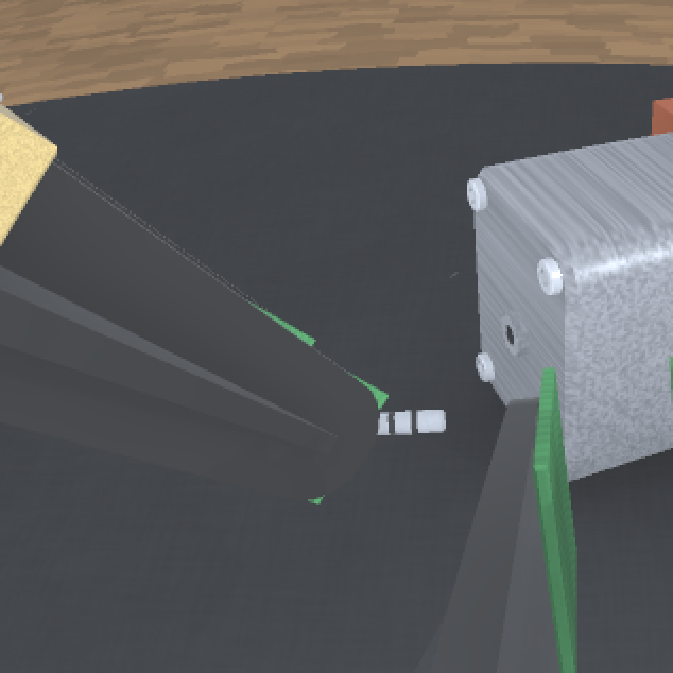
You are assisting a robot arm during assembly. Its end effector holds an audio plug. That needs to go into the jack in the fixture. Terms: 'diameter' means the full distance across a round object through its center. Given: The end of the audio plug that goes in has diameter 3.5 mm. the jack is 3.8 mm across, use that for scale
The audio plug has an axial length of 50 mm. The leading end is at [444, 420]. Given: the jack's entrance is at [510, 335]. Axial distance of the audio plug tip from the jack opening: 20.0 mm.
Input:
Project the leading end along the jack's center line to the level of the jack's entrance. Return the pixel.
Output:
[561, 385]

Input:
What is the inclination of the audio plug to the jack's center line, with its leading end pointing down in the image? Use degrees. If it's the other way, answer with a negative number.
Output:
13

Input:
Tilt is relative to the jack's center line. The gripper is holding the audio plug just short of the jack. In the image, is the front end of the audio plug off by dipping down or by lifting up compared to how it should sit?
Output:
down

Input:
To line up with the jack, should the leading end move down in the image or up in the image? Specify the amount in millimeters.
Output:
11 mm up

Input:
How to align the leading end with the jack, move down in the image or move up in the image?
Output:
Up

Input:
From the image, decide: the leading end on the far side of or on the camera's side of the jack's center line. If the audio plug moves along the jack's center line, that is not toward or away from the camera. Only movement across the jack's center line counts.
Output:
Camera's side

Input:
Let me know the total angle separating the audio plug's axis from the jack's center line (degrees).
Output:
20
